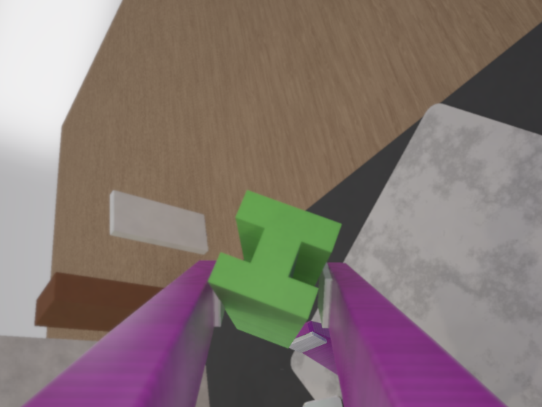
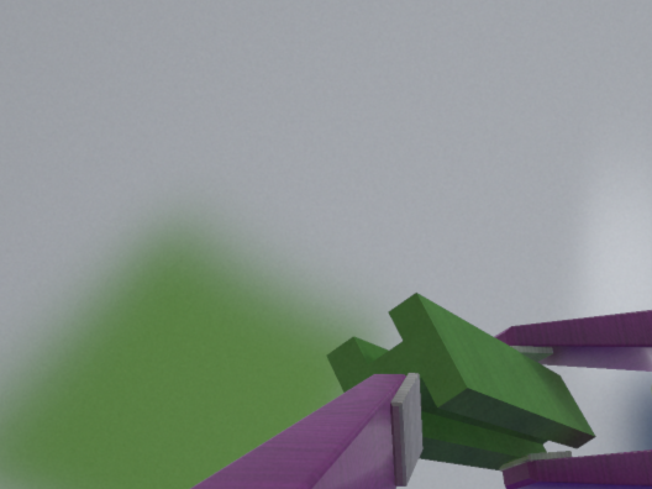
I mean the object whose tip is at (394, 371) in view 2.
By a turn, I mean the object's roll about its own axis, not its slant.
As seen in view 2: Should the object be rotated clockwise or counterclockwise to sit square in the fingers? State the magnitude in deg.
clockwise, 20°

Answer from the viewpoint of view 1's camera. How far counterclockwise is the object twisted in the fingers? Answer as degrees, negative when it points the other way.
-20

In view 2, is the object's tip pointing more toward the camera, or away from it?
toward

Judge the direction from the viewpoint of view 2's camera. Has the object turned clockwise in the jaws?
no

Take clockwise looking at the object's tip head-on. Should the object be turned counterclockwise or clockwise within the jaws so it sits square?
clockwise
